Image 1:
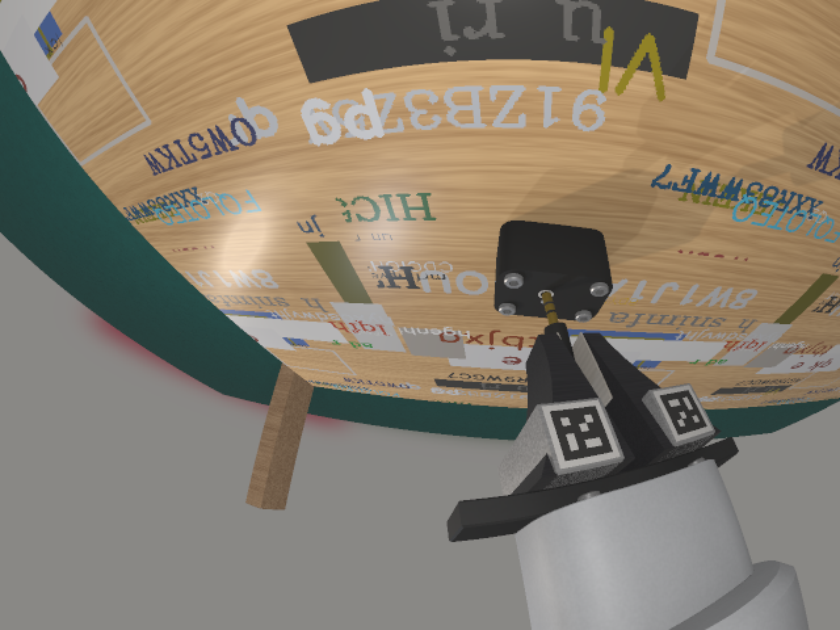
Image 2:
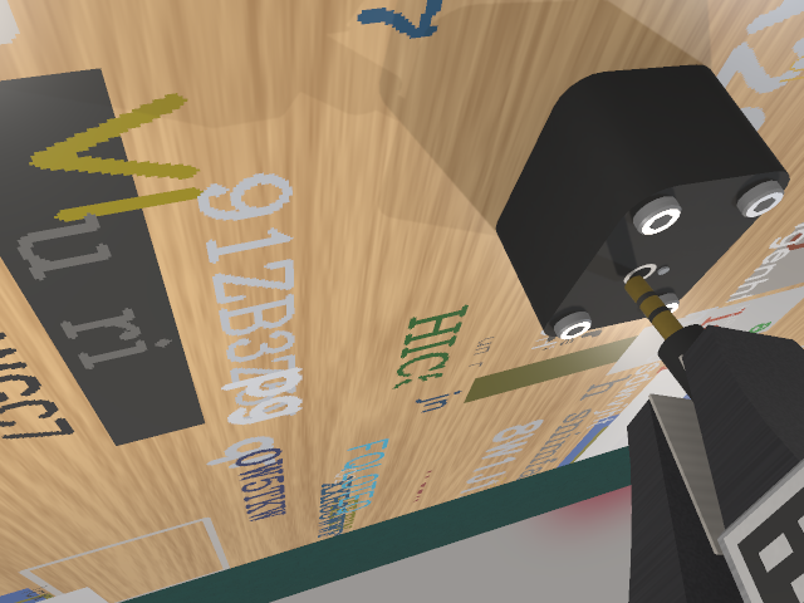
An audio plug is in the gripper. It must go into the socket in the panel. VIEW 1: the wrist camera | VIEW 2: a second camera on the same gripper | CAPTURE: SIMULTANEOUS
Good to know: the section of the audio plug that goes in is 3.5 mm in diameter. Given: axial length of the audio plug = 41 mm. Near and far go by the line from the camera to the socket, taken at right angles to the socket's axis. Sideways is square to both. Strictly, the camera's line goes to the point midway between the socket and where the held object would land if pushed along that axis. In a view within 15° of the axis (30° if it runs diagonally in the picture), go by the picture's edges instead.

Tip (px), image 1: (545, 293)
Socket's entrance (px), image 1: (545, 294)
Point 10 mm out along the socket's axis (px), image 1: (546, 318)
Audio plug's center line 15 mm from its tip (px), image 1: (555, 330)
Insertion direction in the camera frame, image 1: [0.15, -0.86, 0.48]
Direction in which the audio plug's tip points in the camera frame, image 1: [-0.06, -0.86, 0.51]
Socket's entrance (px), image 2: (639, 273)
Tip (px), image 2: (632, 281)
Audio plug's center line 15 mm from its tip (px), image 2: (684, 346)
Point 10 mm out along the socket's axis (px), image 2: (668, 323)
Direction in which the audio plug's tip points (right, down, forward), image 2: [-0.35, -0.70, 0.62]
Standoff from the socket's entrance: 0.9 mm
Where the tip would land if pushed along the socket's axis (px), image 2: (629, 277)
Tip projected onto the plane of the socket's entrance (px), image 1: (545, 291)
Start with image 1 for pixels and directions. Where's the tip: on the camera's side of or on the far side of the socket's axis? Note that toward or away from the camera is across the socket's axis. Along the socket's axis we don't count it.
Camera's side
